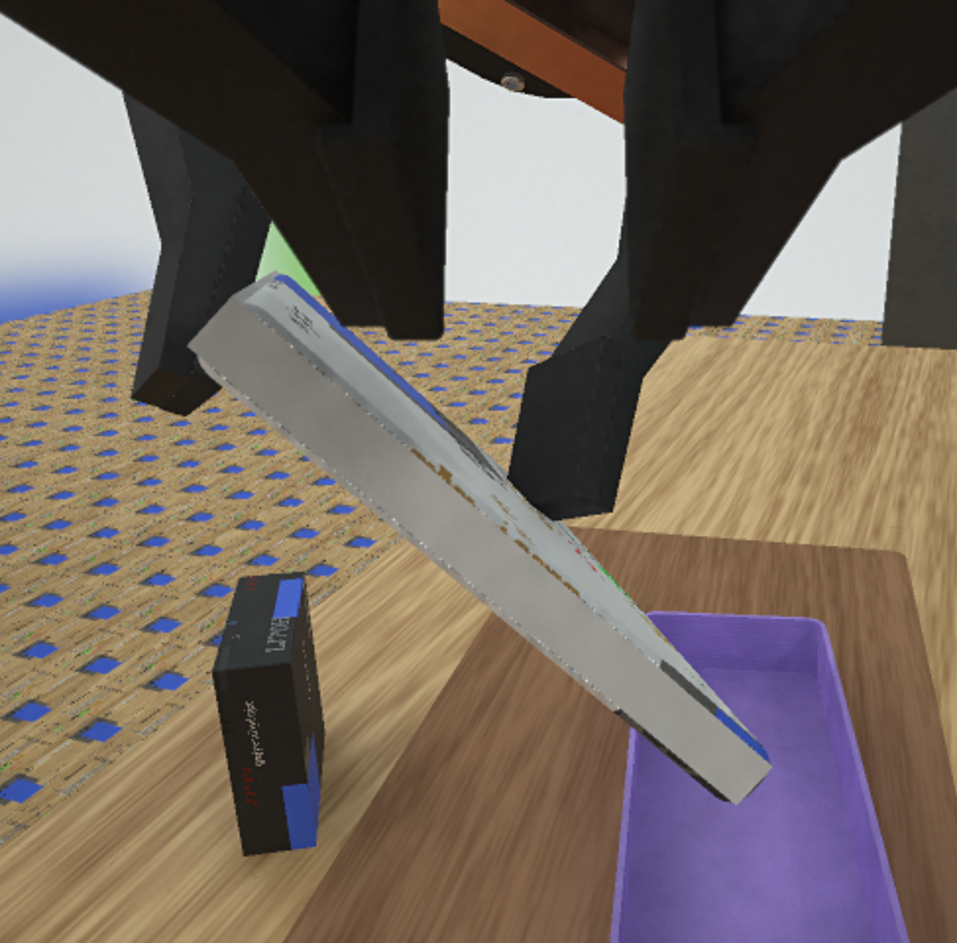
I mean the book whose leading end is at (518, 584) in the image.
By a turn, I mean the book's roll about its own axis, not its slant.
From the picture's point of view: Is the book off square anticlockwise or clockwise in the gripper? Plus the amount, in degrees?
clockwise, 21°
